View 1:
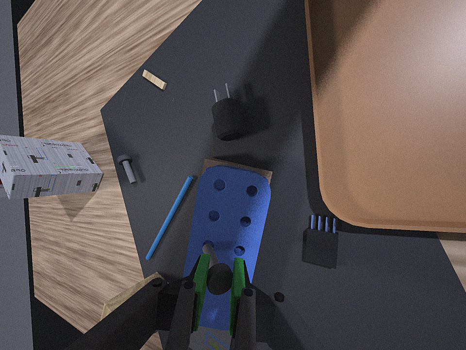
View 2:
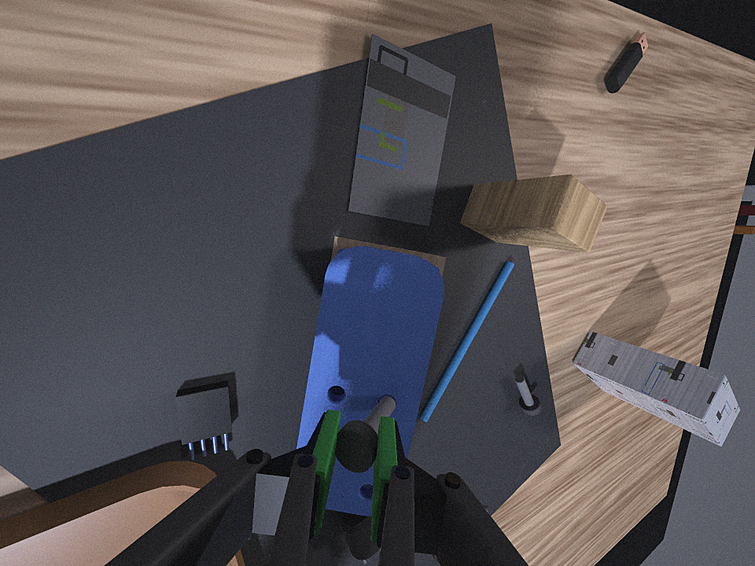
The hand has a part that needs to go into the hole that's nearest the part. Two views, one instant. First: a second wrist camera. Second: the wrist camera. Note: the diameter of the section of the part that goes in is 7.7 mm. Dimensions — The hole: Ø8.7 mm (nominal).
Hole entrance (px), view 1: (208, 245)
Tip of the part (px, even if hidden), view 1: (207, 247)
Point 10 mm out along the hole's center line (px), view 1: (206, 252)
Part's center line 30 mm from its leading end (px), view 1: (217, 272)
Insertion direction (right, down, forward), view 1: [0.01, -0.14, 0.99]
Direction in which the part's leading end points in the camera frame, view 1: [-0.35, -0.17, 0.92]
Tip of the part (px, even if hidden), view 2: (388, 403)
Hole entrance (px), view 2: (386, 403)
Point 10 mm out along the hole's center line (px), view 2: (386, 415)
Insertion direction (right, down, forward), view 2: [0.01, -0.14, 0.99]
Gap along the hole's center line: 0.1 cm
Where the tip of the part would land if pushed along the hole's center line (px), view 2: (388, 401)
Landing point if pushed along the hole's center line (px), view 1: (207, 246)

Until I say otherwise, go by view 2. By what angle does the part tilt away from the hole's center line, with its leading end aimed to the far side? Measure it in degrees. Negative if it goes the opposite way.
3.5

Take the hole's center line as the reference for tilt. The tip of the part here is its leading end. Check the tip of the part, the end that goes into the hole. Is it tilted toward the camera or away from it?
Away from it
